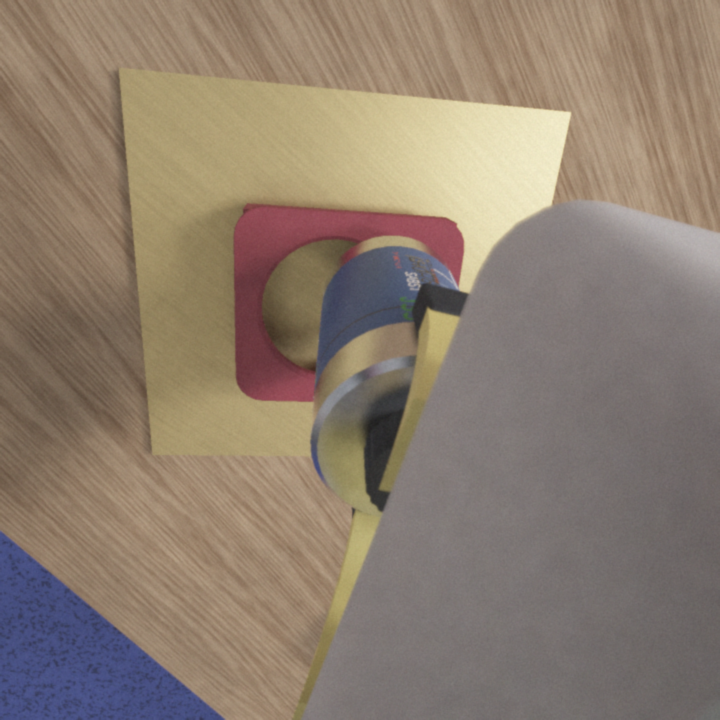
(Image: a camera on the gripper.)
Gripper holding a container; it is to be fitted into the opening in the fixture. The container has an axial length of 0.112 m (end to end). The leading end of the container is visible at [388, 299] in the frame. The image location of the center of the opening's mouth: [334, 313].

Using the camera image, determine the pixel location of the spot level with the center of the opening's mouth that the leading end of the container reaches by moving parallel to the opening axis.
[383, 289]
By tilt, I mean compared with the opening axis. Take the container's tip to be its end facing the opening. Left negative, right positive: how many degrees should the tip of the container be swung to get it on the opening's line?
-6.5°
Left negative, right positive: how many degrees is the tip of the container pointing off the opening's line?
6.5°
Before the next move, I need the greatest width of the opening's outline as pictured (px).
144 px
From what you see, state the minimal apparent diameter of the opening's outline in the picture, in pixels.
137 px
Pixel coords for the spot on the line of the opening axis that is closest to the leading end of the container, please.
[336, 323]
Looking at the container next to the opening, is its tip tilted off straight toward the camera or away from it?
Its tip is tilted off toward the camera.
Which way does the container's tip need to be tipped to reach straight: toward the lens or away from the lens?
Away from the lens, by 5.6°.
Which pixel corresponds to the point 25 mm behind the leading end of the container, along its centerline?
[393, 324]
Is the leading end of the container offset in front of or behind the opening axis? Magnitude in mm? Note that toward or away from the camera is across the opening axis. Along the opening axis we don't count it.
in front, 2.7 mm
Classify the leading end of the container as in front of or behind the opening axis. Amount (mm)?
in front, 2.7 mm
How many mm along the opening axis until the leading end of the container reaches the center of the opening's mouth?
15.1 mm
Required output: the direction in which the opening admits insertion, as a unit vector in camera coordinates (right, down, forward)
[-0.10, -0.39, 0.91]
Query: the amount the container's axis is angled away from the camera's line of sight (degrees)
24.3°
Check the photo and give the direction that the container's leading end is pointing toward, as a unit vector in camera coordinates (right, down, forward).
[-0.03, -0.51, 0.86]
